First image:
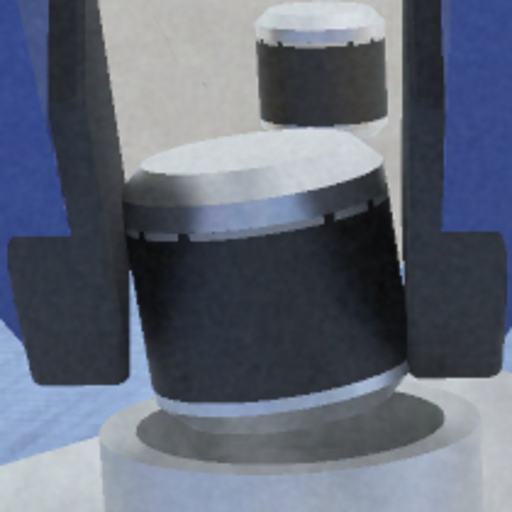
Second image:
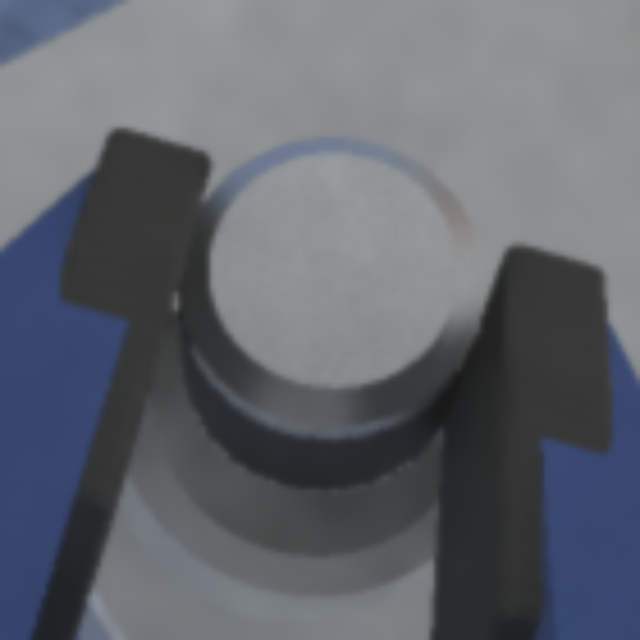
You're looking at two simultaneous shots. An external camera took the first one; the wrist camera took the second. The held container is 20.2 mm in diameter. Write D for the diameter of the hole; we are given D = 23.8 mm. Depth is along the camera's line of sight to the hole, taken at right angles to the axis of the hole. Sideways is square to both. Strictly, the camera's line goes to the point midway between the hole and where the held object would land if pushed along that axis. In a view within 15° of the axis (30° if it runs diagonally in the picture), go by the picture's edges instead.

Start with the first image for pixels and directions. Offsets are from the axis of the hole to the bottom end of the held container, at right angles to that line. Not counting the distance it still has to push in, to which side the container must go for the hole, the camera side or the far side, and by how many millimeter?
To the camera side, 1.9 mm.
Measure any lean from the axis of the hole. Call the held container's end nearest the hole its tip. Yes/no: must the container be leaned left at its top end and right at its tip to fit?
no
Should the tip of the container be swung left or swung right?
It should be swung left.
